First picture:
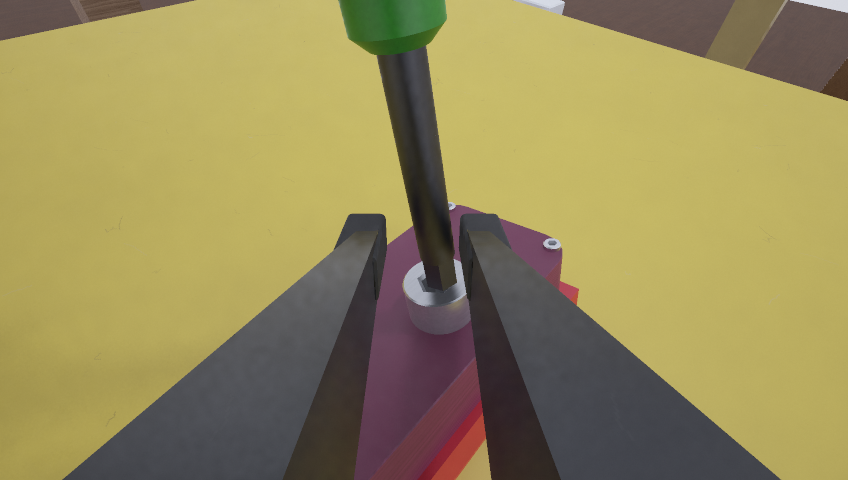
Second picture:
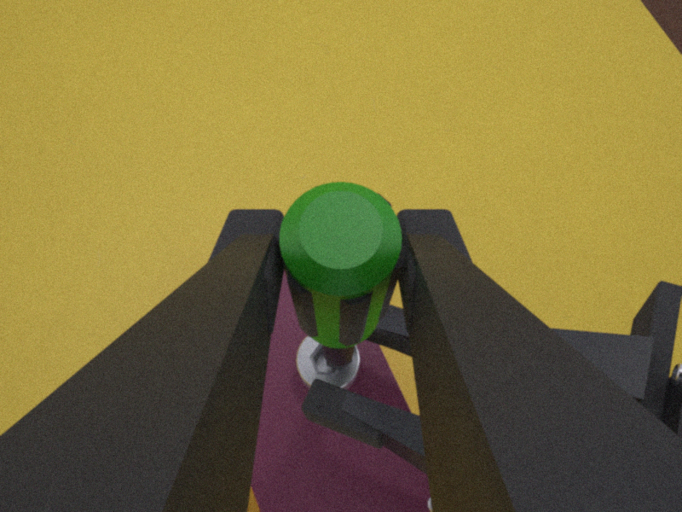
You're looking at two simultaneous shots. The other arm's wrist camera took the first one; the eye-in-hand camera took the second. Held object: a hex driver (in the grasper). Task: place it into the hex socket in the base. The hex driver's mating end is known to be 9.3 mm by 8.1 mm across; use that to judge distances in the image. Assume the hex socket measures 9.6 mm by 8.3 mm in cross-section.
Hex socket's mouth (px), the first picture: (437, 279)
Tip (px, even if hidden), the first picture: (442, 280)
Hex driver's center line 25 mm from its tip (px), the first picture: (429, 206)
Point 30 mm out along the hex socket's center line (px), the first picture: (422, 190)
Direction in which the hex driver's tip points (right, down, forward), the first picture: [0.15, 0.76, 0.63]
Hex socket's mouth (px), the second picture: (327, 358)
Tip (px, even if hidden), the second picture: (338, 356)
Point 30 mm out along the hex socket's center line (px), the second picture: (325, 338)
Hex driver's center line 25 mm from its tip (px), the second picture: (338, 341)
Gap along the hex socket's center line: 2.3 mm
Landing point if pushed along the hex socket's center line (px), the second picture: (338, 357)
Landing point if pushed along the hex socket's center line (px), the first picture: (443, 286)

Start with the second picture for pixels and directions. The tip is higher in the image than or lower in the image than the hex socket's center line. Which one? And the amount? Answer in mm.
0.3 mm higher

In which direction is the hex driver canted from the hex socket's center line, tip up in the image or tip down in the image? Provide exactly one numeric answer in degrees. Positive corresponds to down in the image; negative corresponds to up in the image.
-1

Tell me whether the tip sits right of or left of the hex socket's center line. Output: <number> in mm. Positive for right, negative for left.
3.4

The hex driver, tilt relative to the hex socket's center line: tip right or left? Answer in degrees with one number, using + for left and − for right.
1

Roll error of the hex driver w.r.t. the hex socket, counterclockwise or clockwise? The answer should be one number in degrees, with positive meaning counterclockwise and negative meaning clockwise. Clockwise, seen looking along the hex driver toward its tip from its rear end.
-16

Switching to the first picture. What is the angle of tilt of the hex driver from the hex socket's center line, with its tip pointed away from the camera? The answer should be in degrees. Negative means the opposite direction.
1

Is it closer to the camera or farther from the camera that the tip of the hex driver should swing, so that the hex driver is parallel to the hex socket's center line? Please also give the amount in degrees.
1° closer

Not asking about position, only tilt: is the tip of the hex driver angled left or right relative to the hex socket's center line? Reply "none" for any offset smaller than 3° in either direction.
none
